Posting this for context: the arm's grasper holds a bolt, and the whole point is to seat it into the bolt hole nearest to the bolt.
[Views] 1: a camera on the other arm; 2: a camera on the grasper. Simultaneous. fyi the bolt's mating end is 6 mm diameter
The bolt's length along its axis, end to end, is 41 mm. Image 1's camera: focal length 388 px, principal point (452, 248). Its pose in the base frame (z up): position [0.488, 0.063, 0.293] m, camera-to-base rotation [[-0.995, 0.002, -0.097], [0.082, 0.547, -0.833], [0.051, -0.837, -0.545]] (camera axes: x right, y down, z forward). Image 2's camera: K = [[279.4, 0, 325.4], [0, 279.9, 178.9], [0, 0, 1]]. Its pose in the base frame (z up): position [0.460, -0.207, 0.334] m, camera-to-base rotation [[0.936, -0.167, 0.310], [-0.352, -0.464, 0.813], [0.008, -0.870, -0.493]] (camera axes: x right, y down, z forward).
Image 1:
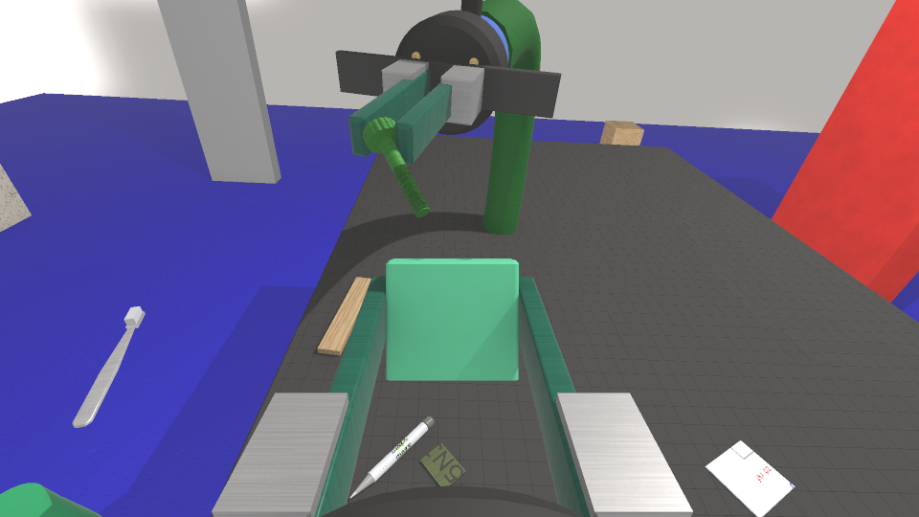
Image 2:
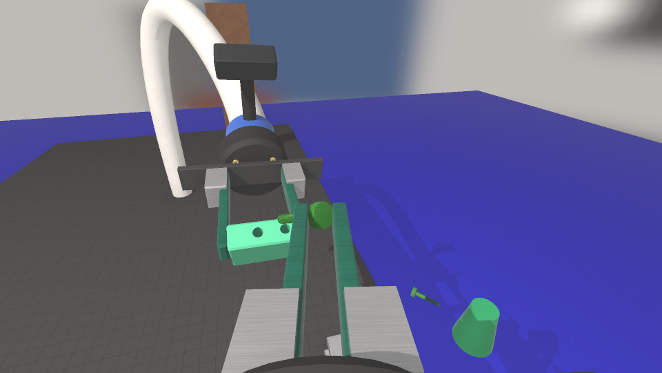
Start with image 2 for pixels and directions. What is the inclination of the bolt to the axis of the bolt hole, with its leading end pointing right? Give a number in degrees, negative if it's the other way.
-32

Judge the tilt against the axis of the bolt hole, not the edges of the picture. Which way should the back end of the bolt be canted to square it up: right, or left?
It should be canted left.

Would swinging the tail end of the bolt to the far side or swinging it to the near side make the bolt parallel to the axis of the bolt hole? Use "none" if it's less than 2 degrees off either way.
far side

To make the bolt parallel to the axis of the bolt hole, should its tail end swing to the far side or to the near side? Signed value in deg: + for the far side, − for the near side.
13

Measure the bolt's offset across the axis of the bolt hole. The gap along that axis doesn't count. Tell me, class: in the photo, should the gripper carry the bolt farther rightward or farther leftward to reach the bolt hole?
It should carry it farther rightward.

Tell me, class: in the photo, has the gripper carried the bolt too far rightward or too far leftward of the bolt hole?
It has carried it too far leftward.

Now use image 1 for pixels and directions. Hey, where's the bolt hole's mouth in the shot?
(413, 259)

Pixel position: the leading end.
(423, 212)

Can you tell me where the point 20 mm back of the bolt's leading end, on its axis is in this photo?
(401, 171)

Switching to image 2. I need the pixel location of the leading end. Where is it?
(281, 219)

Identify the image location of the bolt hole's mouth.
(285, 228)

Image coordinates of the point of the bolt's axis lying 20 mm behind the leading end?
(300, 217)

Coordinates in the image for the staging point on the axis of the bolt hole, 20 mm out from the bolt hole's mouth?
(287, 217)

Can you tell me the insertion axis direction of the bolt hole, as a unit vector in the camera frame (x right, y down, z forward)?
[-0.19, 0.49, 0.85]

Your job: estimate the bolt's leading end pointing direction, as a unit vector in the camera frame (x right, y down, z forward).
[-0.66, 0.16, 0.73]

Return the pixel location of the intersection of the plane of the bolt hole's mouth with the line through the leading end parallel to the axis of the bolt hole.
(279, 228)

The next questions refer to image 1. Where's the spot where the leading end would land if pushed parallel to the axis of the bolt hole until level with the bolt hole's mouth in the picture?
(423, 259)
